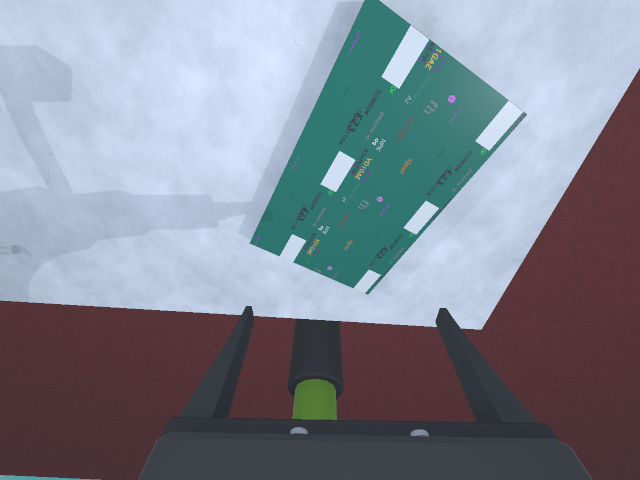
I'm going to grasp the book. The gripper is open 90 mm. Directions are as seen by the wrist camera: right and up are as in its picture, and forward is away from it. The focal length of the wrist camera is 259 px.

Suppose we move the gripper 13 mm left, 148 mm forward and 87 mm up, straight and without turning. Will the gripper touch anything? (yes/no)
yes

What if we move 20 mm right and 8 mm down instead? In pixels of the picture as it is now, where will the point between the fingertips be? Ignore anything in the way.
[385, 330]

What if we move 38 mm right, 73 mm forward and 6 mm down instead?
[385, 294]

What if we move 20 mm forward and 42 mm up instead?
[341, 230]

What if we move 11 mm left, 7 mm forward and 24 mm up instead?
[321, 263]

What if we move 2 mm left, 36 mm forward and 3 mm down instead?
[336, 302]

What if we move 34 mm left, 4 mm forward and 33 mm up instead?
[276, 245]

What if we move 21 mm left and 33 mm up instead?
[301, 246]

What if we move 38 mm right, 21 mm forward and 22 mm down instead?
[407, 341]
